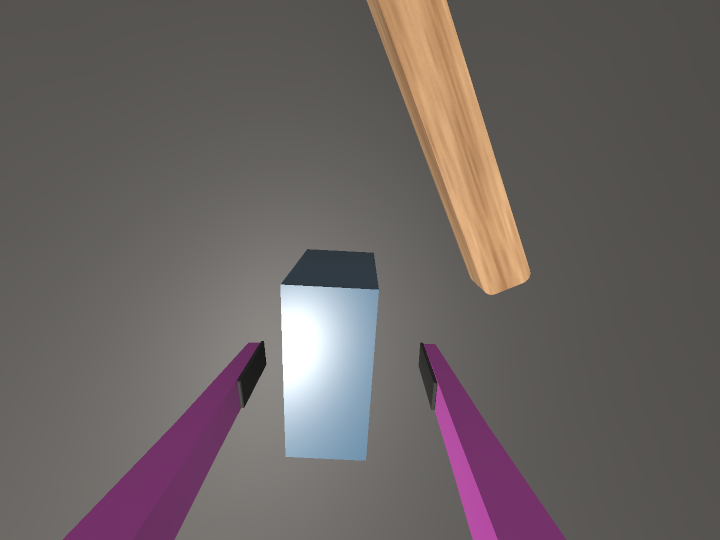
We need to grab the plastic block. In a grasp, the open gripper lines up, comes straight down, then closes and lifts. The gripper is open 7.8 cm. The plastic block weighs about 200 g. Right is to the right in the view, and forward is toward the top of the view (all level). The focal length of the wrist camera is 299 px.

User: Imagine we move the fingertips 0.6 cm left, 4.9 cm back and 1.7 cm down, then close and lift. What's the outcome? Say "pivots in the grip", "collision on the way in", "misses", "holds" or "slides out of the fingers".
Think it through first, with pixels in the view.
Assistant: Open fingertips: [271, 407] and [399, 409]
Their height above the table: 2.7 cm
Way in: clear.
The fingers overlap it by 3.5 cm from their tips.
Width at the pads: 4.0 cm
Once gripped, the pads press on it head-on.
Weight: about 200 g
Center of mass: [333, 345], 4.5 cm horizontally from the middle of where it's gripped
The pads can hold that.
Answer: holds

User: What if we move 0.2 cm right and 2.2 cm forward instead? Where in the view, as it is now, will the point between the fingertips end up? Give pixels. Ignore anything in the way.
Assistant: [346, 314]

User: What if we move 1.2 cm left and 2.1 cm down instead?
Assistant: [323, 332]
